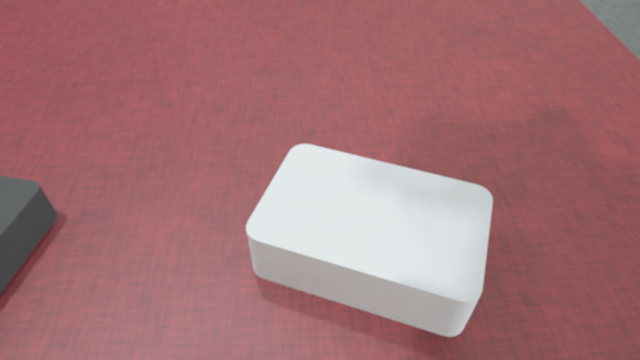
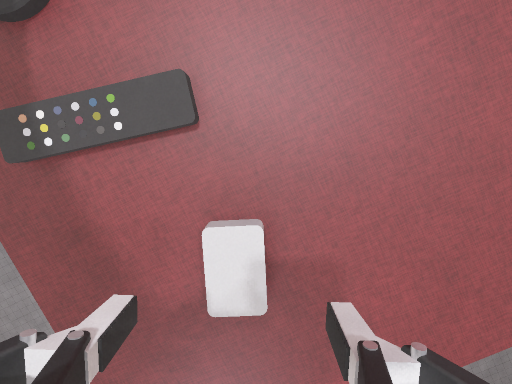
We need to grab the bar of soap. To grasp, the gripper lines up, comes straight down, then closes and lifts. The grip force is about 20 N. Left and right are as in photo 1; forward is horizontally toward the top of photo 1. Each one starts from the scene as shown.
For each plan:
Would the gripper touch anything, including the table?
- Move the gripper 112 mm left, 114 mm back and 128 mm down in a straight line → No.
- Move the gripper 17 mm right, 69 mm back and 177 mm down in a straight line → Yes.
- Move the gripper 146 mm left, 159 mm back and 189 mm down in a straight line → Yes.
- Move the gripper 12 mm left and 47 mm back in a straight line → No.
